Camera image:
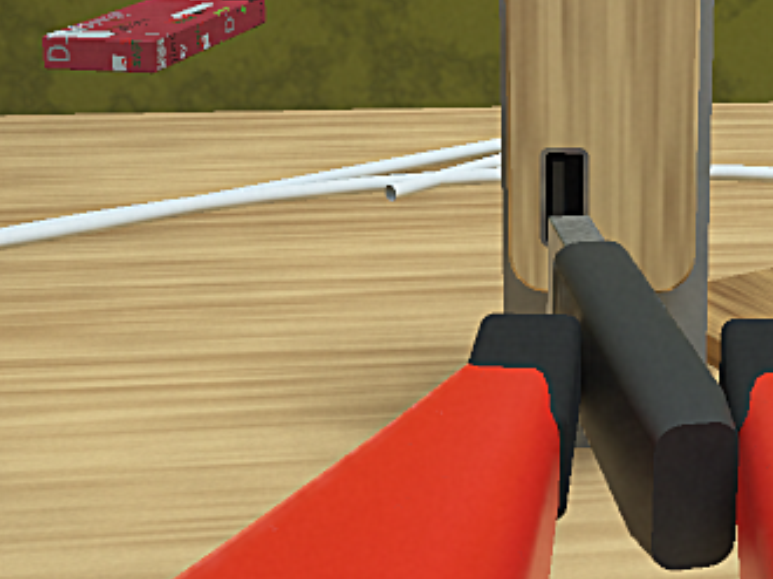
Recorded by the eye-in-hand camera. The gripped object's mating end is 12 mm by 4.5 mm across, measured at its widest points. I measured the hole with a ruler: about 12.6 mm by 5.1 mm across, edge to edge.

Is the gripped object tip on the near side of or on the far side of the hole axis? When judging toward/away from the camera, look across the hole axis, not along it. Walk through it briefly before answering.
Tip at [568, 268], hole at [564, 198]
Gap along the axis ≈ 40.3 mm
Pushed straight in, it lands at [587, 167]
Its miss has a component of 34.2 px to the near side
Scale that way ≈ 7.17 px/mm
Offset = 34.2 / 7.17 = 4.8 mm
Answer: Near side
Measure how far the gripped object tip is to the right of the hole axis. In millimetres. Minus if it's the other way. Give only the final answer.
2.1
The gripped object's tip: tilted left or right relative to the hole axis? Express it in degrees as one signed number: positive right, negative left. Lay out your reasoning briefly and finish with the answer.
Tip at [568, 268]
50 mm back along its center line: [685, 478]
If it were straight, that would be at [526, 485]
The difference has a component of 154.3 px right
At about 12.93 px/mm, that's 154.3 / 12.93 = 11.9 mm
Its tail end leans asin(11.9 / 50) = 14° that way, so its tip points left
Answer: -14
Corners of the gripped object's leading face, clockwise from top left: [547, 216], [589, 214], [587, 318], [546, 321]
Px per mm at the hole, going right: 7.5
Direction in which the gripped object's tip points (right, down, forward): [-0.28, -0.25, 0.93]
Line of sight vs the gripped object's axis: 22°
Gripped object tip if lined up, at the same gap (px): [540, 304]
